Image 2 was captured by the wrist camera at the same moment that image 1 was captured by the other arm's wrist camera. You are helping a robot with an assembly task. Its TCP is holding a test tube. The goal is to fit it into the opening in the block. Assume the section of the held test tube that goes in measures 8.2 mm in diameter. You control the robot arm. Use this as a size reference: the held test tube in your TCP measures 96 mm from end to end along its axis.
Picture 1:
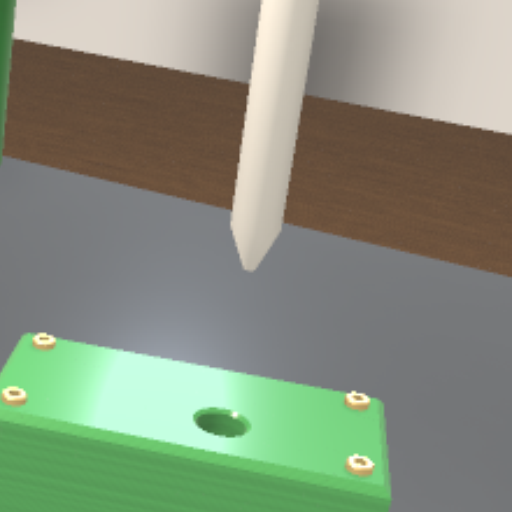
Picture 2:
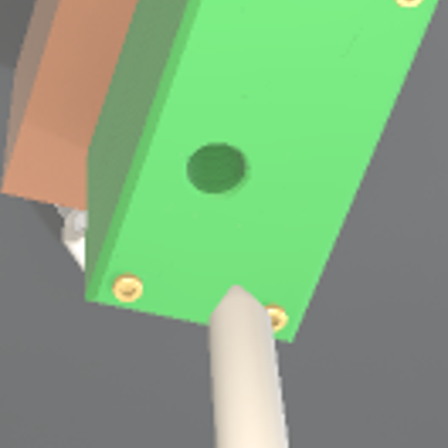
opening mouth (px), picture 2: [216, 171]
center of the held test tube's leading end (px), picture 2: [236, 291]
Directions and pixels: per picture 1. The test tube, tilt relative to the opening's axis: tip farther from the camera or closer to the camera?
farther
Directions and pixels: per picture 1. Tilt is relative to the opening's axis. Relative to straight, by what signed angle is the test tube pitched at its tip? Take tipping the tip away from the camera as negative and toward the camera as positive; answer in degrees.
-2°
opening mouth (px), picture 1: [221, 422]
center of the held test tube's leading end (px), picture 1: [249, 268]
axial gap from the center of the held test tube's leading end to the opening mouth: 29.3 mm
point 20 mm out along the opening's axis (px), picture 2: [226, 251]
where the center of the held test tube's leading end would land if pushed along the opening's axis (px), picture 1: [218, 420]
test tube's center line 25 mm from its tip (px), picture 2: [249, 417]
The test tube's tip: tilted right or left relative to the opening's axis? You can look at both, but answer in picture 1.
right
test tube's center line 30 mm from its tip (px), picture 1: [276, 88]
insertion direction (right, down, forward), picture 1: [-0.08, 0.88, 0.48]
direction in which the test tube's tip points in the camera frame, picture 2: [-0.07, -0.39, 0.92]
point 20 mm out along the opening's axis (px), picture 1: [242, 320]
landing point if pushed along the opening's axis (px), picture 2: [220, 169]
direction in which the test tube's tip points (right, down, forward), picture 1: [-0.03, 0.87, 0.50]
